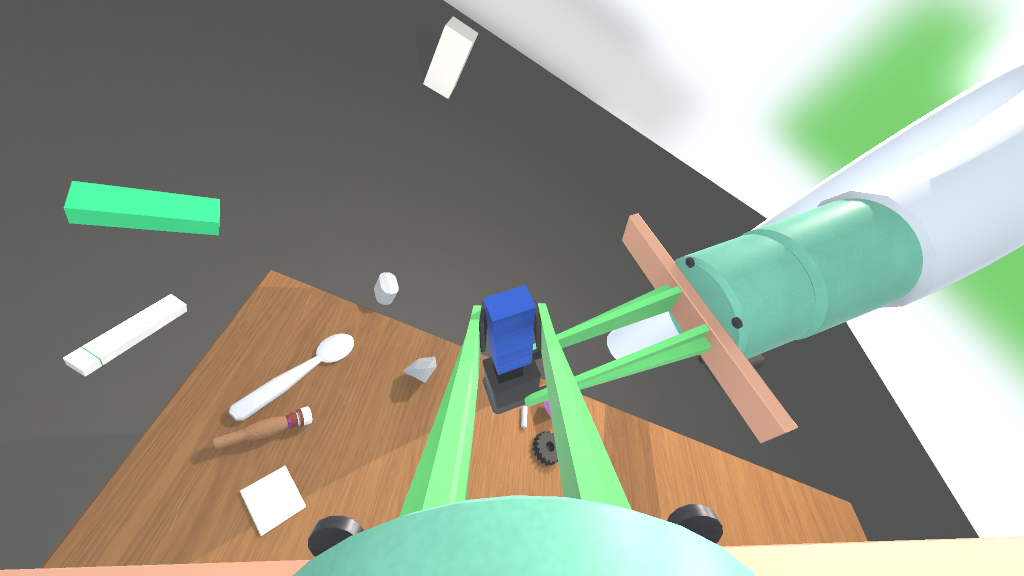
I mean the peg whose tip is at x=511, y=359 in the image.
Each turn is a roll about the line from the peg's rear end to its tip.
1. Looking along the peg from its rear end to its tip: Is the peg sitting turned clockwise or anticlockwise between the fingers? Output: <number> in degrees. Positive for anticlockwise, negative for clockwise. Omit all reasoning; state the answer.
+19
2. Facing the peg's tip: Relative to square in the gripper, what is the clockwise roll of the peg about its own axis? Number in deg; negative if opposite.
+19
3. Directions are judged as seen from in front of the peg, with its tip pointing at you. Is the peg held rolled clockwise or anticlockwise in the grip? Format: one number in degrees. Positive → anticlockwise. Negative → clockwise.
-19
